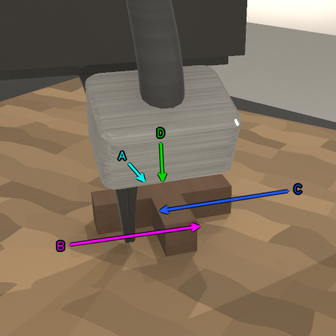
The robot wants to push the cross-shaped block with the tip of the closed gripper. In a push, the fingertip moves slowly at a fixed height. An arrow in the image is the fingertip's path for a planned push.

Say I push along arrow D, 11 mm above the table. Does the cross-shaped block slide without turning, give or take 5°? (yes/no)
yes
